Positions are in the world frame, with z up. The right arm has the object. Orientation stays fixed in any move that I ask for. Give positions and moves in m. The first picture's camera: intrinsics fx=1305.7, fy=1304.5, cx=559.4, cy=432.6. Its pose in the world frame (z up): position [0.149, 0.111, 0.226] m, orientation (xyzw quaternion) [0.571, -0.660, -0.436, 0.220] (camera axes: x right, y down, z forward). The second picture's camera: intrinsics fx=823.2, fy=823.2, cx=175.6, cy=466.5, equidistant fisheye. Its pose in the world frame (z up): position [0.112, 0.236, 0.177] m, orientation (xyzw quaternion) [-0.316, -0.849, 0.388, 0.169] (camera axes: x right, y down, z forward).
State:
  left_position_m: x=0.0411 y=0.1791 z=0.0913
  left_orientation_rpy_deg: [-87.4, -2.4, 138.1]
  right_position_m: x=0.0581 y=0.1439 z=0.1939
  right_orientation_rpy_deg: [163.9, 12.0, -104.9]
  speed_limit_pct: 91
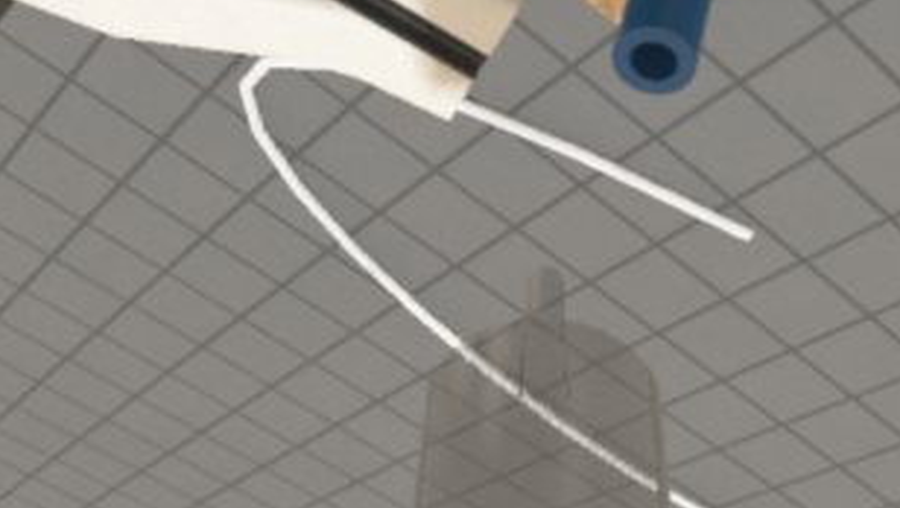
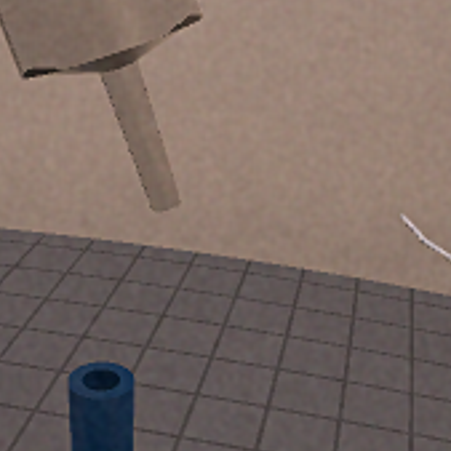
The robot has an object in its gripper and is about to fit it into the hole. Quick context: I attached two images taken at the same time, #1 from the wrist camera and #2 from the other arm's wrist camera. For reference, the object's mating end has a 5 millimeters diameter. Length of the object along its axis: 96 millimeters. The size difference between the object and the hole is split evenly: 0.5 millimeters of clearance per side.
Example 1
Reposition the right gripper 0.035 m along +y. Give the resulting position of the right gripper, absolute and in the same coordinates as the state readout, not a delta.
x=0.0581 y=0.1789 z=0.1939

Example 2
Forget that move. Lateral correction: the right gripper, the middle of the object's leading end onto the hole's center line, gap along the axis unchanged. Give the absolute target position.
x=0.0629 y=0.1357 z=0.1939
